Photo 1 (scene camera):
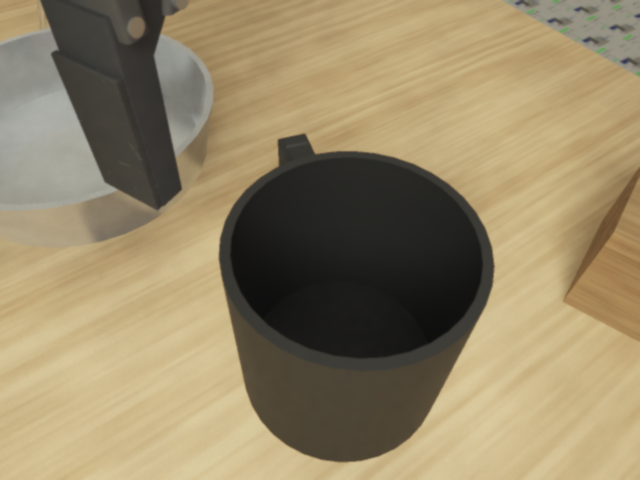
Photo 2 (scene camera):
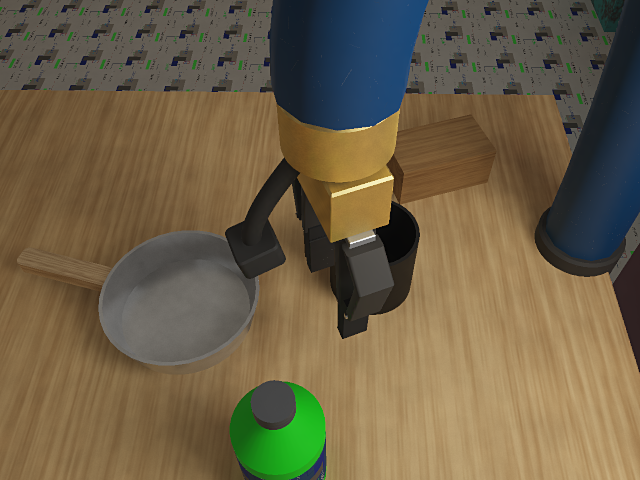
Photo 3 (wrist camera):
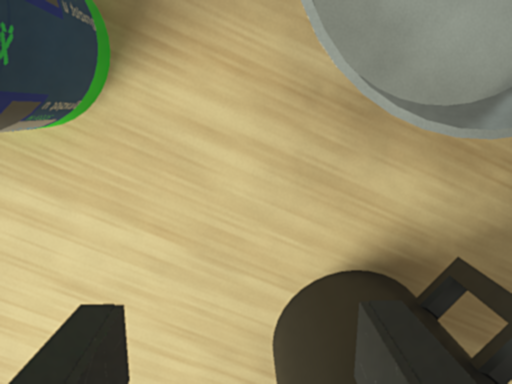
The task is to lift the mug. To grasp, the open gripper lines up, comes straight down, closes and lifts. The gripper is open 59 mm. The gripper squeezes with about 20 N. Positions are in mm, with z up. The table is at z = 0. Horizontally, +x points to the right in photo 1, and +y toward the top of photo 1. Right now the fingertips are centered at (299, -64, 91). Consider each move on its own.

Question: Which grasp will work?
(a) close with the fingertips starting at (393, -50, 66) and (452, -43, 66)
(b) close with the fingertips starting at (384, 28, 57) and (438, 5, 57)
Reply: (a)

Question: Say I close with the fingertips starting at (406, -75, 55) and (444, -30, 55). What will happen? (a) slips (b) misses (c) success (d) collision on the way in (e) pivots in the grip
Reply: d

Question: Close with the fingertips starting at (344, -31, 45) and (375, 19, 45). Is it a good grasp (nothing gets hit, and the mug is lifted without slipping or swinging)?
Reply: No

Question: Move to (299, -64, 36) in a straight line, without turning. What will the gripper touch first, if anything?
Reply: Nothing

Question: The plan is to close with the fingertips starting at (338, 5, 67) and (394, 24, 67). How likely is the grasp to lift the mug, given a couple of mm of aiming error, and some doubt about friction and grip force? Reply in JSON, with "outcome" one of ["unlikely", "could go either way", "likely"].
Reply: {"outcome": "could go either way"}
